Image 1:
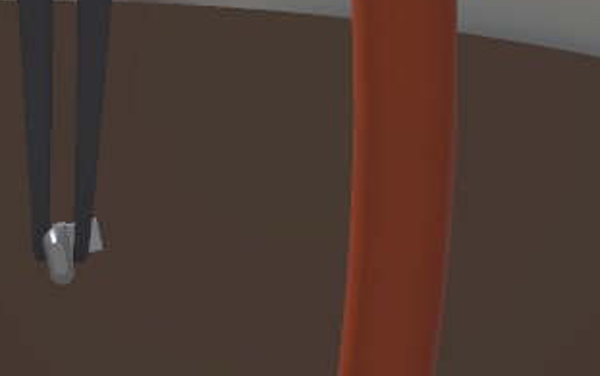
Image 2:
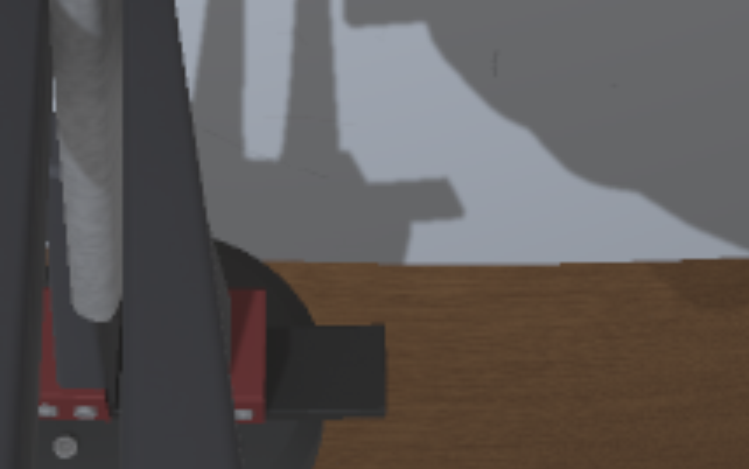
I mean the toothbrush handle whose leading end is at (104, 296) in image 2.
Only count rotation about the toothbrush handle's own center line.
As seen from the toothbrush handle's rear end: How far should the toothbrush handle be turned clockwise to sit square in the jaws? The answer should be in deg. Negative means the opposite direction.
-13.3
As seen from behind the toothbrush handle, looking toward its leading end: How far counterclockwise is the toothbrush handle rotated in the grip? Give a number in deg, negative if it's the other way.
-13.3
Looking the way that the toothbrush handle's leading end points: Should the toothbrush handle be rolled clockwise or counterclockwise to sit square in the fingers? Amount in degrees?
13.3° counterclockwise
